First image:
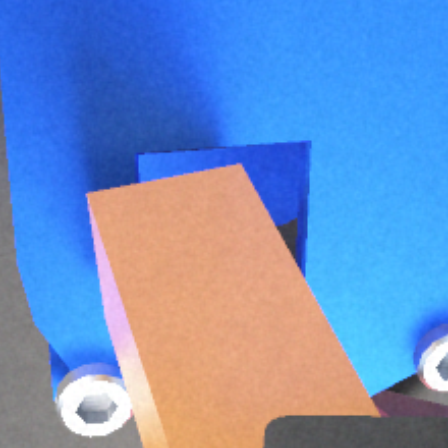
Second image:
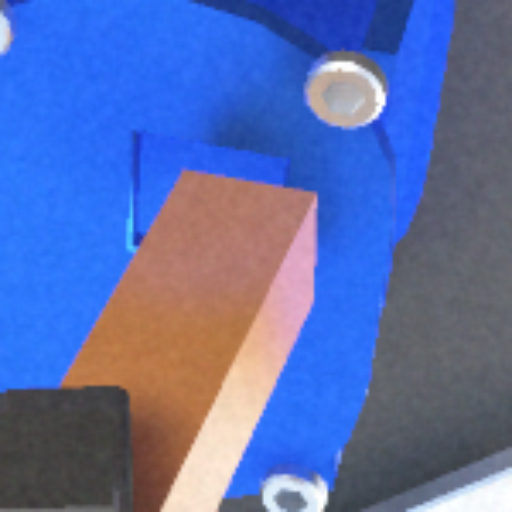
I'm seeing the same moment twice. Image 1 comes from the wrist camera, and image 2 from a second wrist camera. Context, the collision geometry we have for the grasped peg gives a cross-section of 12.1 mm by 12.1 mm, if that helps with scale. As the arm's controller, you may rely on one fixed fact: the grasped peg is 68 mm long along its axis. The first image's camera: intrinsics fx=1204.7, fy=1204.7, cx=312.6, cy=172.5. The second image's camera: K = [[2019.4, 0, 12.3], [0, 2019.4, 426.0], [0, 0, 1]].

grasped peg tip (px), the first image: [172, 242]
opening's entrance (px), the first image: [224, 223]
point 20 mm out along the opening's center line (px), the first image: [275, 372]
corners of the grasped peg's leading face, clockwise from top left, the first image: [86, 193], [240, 163], [249, 287], [105, 319]
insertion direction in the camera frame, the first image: [-0.24, -0.47, 0.85]
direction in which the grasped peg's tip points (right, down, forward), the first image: [-0.32, -0.49, 0.81]
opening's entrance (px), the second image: [205, 206]
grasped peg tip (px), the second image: [249, 235]
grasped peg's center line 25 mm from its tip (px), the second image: [155, 418]
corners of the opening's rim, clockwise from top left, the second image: [135, 132], [286, 161], [273, 276], [130, 248]
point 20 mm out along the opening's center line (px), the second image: [148, 354]
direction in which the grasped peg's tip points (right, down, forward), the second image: [0.38, -0.65, 0.65]
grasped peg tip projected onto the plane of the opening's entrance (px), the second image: [256, 217]
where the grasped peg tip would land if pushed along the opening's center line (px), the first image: [167, 226]
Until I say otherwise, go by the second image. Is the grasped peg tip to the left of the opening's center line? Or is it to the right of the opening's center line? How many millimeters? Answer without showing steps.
right, 4.6 mm
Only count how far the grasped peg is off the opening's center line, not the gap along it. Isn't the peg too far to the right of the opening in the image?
Yes
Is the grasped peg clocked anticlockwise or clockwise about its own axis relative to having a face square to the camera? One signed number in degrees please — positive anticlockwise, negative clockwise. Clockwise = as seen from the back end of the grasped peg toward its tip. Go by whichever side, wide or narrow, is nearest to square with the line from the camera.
21
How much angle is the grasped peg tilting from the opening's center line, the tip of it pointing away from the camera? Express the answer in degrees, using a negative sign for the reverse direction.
1
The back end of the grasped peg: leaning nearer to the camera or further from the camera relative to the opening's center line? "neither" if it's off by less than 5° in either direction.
neither
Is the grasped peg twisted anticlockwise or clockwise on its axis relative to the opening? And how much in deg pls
anticlockwise, 5°
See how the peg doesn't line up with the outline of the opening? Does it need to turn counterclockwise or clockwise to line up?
clockwise
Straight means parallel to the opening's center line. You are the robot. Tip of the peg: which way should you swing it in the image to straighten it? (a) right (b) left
b
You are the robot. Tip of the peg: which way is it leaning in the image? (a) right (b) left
a
